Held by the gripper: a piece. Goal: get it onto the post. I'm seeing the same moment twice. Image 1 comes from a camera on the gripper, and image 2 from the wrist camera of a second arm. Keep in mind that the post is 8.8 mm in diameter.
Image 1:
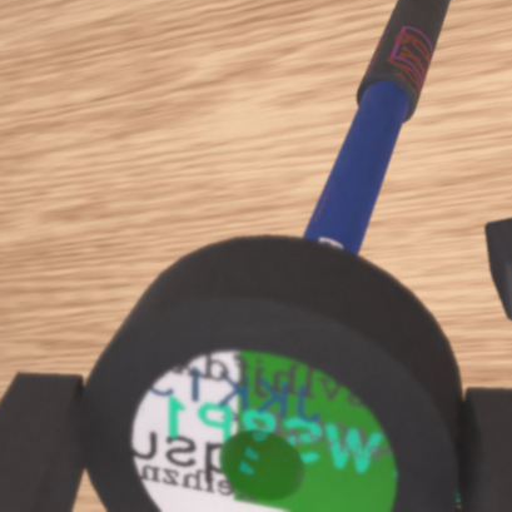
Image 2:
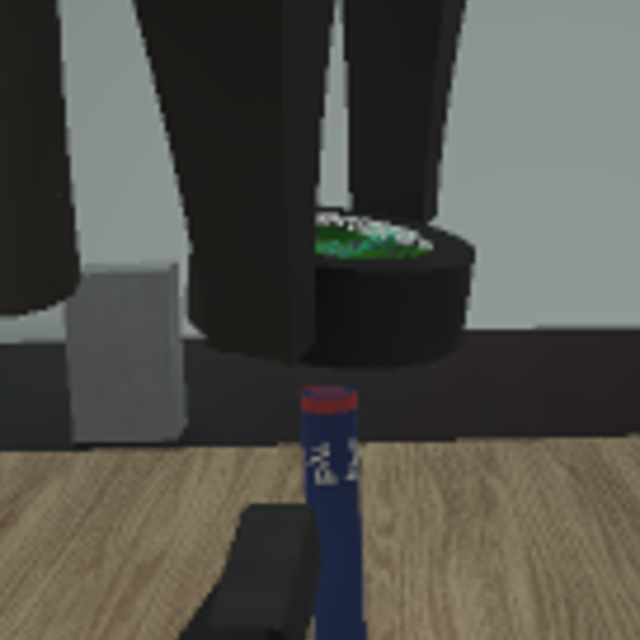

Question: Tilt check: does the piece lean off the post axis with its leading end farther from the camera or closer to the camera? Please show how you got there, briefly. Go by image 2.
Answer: If it were straight, the piece would be seen about 80° from end-on
It's seen about 74° from end-on
Its tail end leans 80 - 74 = 6° closer to the camera, so its leading end points farther from the camera
Answer: farther

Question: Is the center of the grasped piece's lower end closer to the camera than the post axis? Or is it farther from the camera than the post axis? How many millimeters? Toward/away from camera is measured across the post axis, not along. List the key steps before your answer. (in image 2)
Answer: Image 2: leading end at (324, 325), post at (328, 391)
Image 1: leading end at (290, 384), post at (300, 324)
Let g be the gap along the axis, d the offset away from image 2's camera, and s the offset to the right in image 2
s ≈ -0.3 mm
In image 2 it looks 10.0 mm out along the axis: 0.97 g + 0.22 d = 10.0
In image 1 it looks 1.4 mm across the axis (right is positive): -0.79 d - 0.61 s = 1.4
Solving: g = 10.7 mm, d = -1.5 mm
Answer: closer, 1.5 mm

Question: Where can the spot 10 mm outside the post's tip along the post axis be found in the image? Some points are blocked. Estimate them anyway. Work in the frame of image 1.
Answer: (279, 379)

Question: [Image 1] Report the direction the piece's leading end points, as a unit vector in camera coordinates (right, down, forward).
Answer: [0.18, -0.37, 0.91]

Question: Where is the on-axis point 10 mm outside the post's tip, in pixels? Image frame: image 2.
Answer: (326, 327)

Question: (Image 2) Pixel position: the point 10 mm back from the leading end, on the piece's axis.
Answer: (331, 260)

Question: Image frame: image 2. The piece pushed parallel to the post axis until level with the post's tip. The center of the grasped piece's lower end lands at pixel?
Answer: (326, 394)

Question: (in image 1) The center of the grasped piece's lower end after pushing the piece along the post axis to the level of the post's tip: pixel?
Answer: (311, 324)
